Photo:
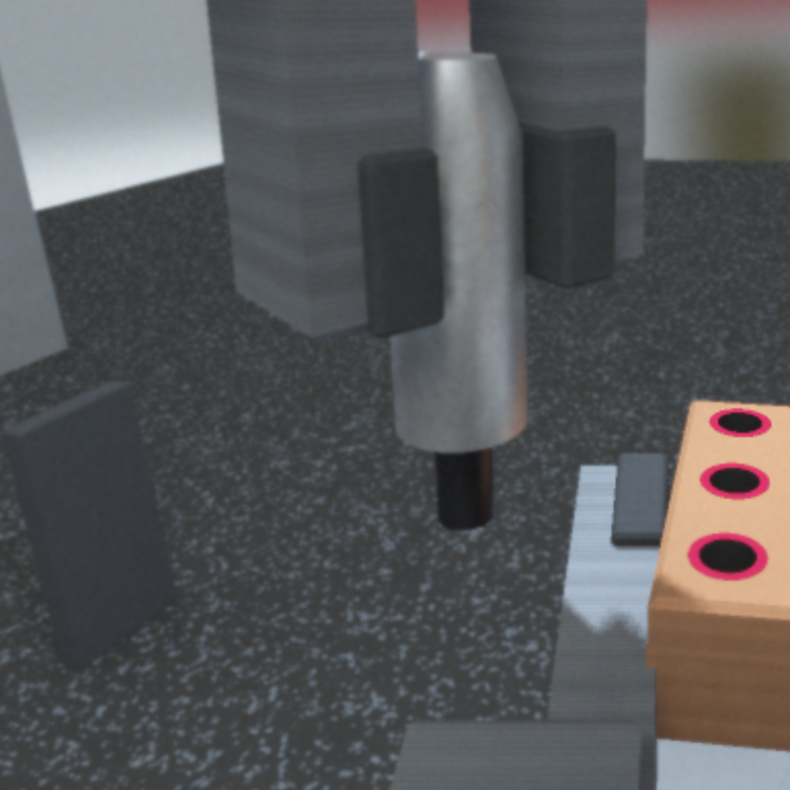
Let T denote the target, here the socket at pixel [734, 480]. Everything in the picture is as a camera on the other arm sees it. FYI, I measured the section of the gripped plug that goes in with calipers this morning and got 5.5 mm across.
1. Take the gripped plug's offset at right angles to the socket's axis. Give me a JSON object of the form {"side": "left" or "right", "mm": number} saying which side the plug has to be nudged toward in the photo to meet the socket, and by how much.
{"side": "right", "mm": 29}
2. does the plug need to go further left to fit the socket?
no
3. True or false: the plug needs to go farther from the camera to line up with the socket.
True
